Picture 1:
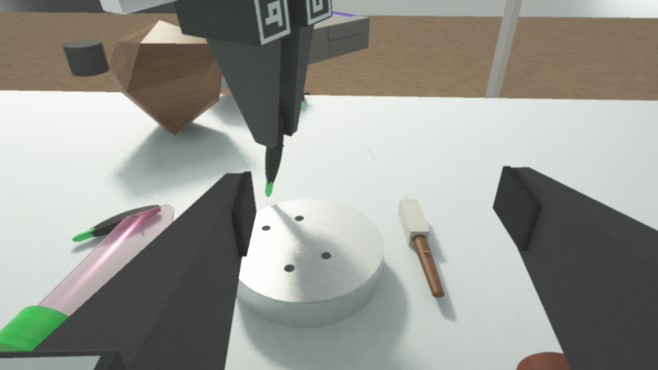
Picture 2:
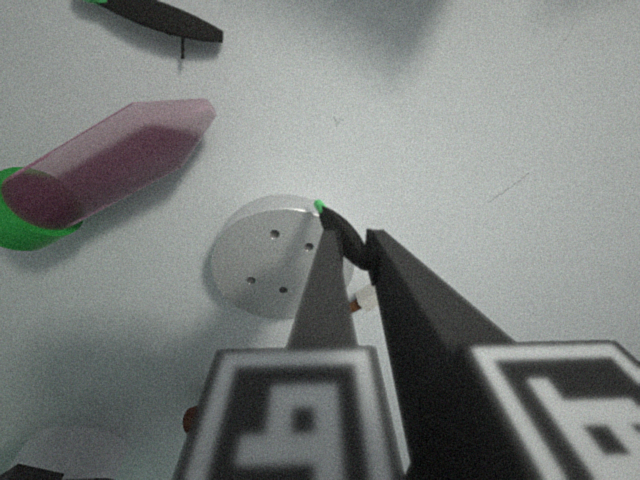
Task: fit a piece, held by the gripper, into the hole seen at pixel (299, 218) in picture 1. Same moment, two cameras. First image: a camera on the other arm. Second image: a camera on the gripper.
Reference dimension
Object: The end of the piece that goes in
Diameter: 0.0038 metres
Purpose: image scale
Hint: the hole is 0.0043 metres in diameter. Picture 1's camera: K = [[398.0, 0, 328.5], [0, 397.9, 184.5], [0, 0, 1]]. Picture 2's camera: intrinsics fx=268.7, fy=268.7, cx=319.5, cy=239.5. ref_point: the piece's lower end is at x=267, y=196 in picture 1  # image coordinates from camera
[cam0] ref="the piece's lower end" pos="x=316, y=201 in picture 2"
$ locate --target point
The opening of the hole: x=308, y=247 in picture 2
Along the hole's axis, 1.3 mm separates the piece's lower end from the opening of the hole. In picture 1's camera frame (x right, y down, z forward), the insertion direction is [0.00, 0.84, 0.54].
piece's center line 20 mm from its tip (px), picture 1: x=273, y=158
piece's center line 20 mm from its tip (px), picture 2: x=336, y=227
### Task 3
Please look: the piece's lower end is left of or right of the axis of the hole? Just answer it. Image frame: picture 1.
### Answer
left
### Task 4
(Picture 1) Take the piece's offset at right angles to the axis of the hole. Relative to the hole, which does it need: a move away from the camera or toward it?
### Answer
toward
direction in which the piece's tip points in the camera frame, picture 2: [-0.35, -0.55, 0.76]
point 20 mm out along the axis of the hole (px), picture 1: x=297, y=181
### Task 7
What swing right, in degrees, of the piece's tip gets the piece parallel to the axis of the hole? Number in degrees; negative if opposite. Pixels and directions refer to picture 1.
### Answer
12
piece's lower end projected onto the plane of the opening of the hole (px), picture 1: x=268, y=198
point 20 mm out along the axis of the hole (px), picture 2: x=312, y=277
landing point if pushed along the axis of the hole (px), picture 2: x=315, y=199
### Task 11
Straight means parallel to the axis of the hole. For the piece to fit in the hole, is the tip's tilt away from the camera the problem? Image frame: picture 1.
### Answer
No
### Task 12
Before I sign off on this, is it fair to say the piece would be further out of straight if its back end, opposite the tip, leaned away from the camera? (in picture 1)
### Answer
Yes
